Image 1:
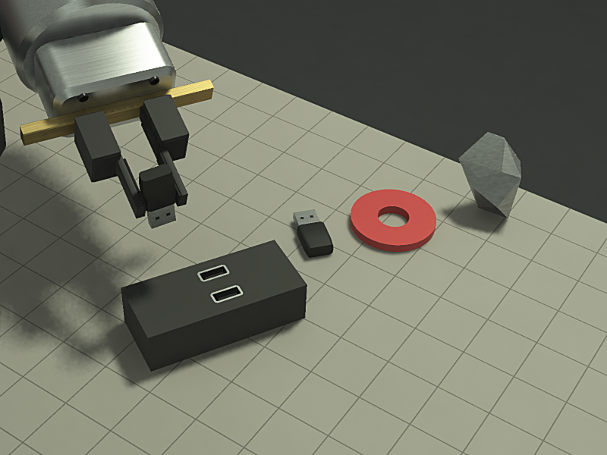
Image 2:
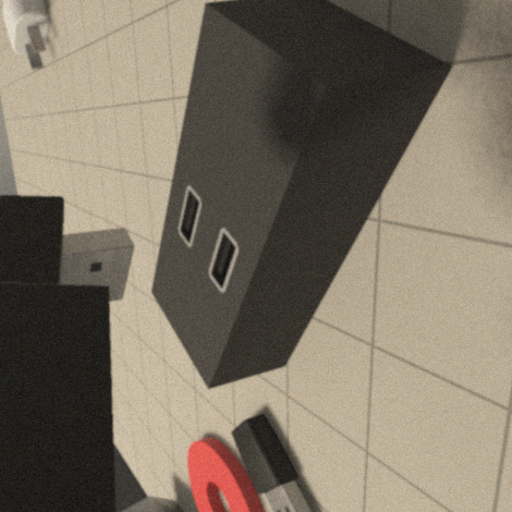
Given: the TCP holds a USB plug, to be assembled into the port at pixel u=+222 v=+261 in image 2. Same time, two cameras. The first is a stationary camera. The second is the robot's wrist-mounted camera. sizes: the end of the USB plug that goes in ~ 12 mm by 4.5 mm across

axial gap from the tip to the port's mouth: 29.7 mm
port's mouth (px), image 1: [213, 273]
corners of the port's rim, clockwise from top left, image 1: [199, 273], [223, 266], [227, 272], [203, 280]
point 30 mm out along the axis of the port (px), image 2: [91, 292]
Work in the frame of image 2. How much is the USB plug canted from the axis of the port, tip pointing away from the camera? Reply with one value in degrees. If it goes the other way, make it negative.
1.1
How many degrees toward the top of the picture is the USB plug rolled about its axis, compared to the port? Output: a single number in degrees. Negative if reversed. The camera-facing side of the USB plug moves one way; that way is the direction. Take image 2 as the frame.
0.0
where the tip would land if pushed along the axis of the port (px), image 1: [165, 268]
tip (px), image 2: [124, 264]
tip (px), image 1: [162, 221]
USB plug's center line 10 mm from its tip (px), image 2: [63, 273]
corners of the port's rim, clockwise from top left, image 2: [223, 231], [236, 247], [222, 289], [210, 273]
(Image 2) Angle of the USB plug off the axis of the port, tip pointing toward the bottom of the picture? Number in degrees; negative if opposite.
5.0
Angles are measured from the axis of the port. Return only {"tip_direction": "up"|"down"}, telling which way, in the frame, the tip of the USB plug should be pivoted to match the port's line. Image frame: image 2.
{"tip_direction": "up"}
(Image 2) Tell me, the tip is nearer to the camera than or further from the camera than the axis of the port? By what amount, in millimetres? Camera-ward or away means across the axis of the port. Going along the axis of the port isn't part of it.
22.8 mm nearer
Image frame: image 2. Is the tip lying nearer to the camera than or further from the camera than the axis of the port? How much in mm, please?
22.8 mm nearer
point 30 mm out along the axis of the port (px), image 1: [212, 225]
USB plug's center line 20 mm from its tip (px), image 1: [157, 190]
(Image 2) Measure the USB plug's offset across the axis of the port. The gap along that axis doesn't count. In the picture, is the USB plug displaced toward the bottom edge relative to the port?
No
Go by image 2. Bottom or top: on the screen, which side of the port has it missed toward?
top
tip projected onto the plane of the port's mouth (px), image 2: [285, 227]
